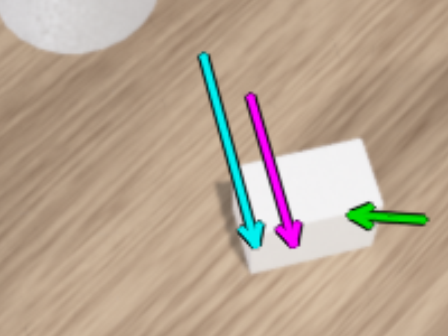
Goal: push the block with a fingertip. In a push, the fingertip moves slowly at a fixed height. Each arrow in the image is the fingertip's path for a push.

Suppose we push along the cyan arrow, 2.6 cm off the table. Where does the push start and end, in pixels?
From [203, 56] to [255, 244]

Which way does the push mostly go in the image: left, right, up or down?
down

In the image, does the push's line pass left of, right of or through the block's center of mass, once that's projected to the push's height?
Left of it

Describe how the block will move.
It slides, and turns counterclockwise by about 60° (seen from above).
